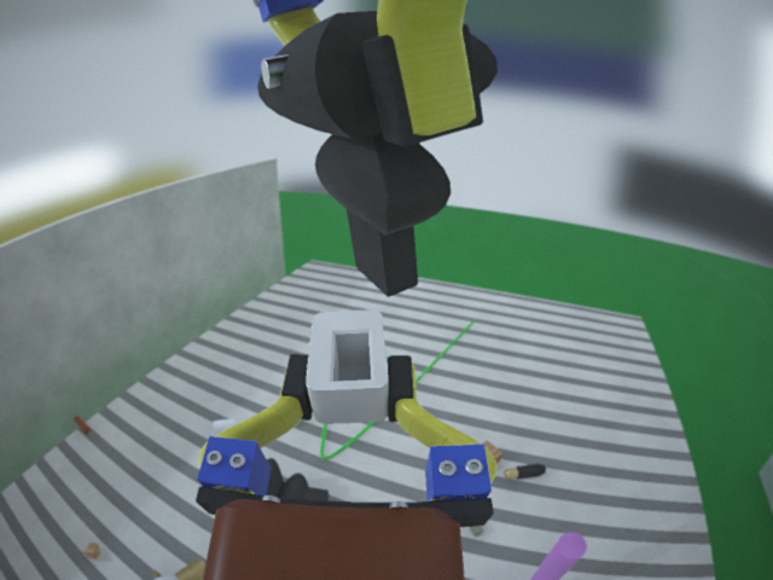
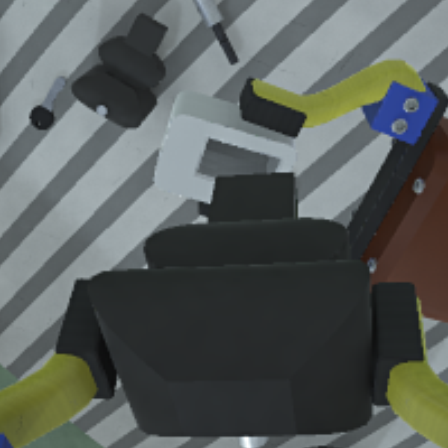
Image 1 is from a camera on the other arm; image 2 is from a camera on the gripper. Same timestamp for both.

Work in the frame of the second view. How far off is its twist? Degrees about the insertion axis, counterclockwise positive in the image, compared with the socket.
+25
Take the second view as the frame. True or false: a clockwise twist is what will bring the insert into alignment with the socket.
True
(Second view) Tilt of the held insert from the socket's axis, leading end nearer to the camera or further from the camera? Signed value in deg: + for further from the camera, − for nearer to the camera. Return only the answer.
-5
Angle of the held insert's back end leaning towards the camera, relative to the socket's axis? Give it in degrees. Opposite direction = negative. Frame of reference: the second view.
-5
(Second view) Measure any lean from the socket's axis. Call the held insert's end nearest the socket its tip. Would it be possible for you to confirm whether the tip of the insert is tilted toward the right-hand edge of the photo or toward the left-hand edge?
It is tilted toward the right-hand edge.
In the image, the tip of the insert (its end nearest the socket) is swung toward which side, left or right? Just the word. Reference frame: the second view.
right
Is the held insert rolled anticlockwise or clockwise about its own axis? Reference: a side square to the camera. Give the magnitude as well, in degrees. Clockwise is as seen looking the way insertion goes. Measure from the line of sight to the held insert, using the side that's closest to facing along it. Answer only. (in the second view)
12° anticlockwise
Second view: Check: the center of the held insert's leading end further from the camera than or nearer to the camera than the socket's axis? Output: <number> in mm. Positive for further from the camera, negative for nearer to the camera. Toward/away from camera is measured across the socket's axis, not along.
-11.1
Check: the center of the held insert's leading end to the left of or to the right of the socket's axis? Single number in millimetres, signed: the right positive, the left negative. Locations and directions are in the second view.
5.2
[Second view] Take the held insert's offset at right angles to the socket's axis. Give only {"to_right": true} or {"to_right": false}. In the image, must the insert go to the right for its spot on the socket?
{"to_right": false}
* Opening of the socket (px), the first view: (351, 353)
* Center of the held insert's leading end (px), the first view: (385, 277)
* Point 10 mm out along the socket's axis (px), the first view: (349, 332)
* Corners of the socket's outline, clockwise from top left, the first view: (334, 332), (368, 330), (371, 377), (332, 379)
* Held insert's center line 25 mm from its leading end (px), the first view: (375, 198)
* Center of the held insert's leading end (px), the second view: (257, 188)
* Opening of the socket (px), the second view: (238, 167)
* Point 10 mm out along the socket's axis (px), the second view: (238, 183)
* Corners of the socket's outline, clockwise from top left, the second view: (208, 139), (281, 160), (267, 194), (196, 174)
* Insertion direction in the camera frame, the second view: [-0.06, -0.46, 0.89]
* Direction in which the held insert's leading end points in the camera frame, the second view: [0.02, -0.53, 0.85]
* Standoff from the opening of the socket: 32.9 mm
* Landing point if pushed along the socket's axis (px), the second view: (255, 135)
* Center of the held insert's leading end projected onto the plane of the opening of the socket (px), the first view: (386, 354)
